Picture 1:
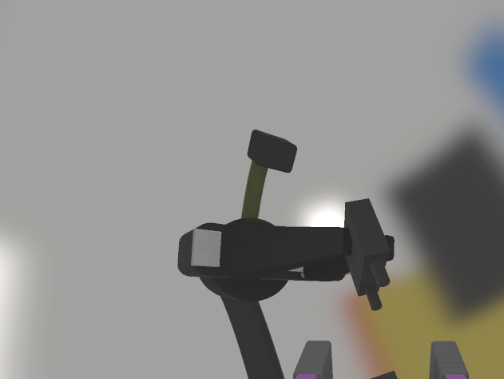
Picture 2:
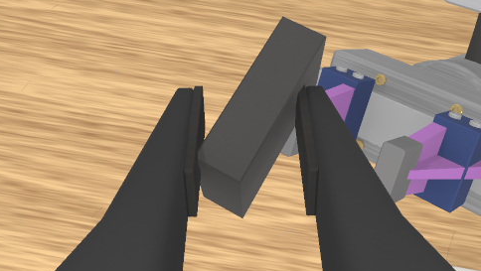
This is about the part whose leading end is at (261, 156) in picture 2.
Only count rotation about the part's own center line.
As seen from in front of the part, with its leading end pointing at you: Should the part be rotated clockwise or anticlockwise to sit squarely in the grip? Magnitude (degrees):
30° clockwise
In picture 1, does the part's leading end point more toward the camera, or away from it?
toward
